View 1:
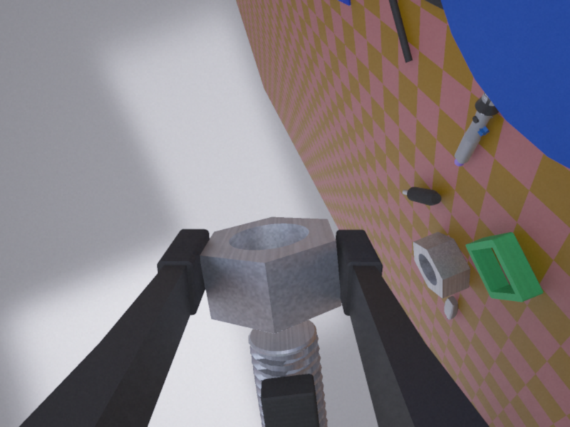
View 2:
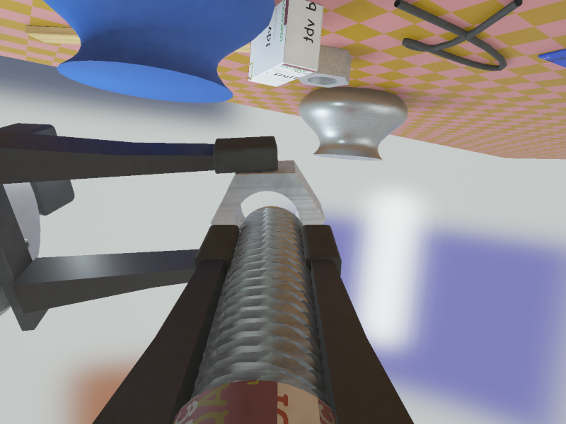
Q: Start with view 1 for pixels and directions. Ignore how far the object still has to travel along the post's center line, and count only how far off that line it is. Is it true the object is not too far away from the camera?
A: Yes
